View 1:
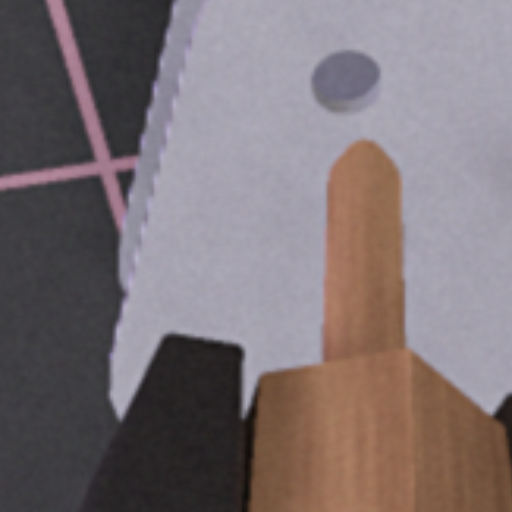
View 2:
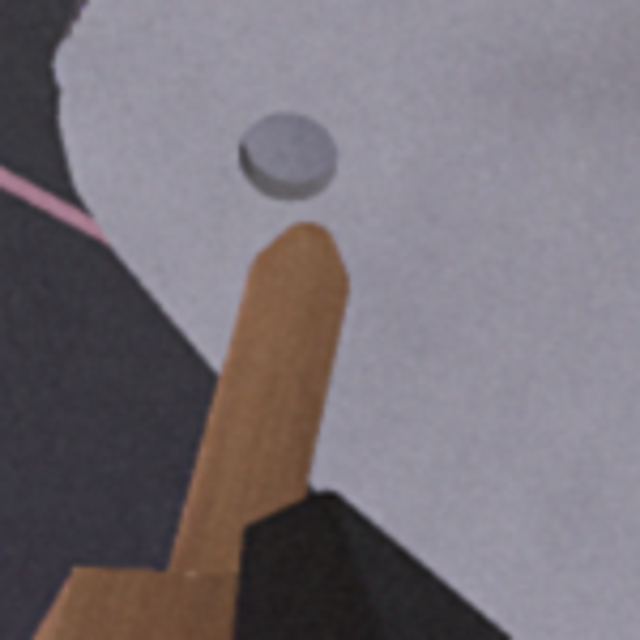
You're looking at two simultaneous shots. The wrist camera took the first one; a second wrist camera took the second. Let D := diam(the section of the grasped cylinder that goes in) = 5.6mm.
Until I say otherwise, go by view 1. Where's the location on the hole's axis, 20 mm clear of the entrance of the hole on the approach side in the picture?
(365, 232)

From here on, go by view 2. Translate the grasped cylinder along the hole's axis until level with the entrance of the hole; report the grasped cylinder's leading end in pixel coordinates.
(322, 167)

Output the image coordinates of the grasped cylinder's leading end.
(308, 243)

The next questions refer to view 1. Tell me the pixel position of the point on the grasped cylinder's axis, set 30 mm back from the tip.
(363, 426)

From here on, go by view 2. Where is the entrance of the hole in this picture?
(288, 158)

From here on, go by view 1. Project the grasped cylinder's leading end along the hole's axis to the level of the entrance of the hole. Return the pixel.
(357, 103)

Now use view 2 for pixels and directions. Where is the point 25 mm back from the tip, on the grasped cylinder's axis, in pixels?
(228, 573)

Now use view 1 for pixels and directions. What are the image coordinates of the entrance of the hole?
(347, 83)

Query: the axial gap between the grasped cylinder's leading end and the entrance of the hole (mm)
7.6 mm

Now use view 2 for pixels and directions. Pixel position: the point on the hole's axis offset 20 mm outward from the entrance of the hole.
(243, 373)

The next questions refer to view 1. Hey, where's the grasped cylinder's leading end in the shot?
(364, 156)

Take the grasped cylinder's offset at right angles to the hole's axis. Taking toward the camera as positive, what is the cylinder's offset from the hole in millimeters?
-1.9 mm

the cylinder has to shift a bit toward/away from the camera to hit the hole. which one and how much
toward, 1.9 mm

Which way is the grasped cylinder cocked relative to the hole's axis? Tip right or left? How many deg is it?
right, 4°

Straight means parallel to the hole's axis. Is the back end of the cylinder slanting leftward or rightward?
It slants leftward.

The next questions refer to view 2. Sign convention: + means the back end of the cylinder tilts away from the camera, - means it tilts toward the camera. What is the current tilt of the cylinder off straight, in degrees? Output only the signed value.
+4
